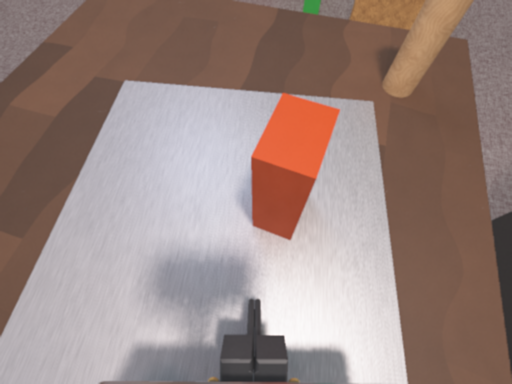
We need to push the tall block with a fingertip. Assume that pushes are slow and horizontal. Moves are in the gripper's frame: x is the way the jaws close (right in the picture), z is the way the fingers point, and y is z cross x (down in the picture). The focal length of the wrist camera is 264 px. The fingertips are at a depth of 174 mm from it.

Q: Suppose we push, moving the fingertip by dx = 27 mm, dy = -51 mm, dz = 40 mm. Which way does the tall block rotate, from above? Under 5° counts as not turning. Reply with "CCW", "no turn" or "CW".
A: CCW

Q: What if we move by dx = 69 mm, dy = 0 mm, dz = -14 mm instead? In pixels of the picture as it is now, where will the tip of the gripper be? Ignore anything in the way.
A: [369, 330]
